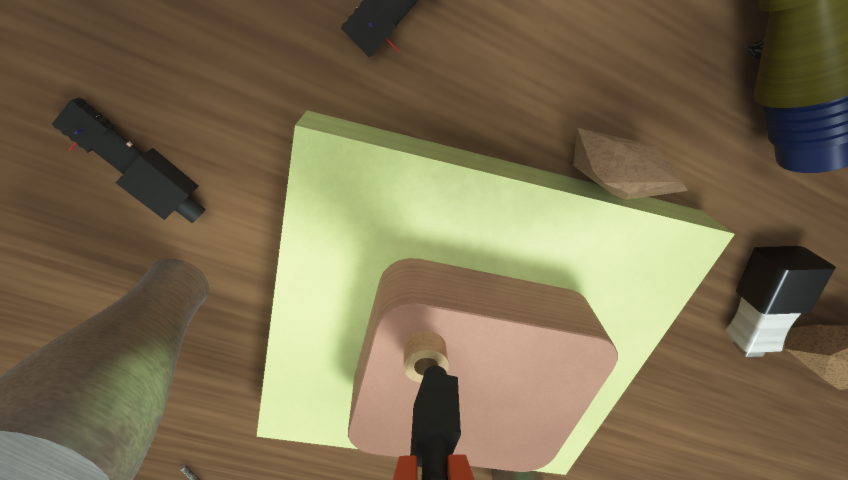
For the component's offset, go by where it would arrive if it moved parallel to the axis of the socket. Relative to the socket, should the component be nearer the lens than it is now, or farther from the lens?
Farther
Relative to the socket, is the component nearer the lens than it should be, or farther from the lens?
Nearer
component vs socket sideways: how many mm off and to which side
2.3 mm, right
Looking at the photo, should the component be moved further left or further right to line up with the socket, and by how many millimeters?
Further left, 2.3 mm
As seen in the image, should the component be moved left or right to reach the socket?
Left
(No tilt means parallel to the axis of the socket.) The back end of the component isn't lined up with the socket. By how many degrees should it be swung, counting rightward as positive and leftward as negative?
+4°
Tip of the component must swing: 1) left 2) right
1
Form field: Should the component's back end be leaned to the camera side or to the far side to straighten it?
The back end should be leaned 4° to the far side.
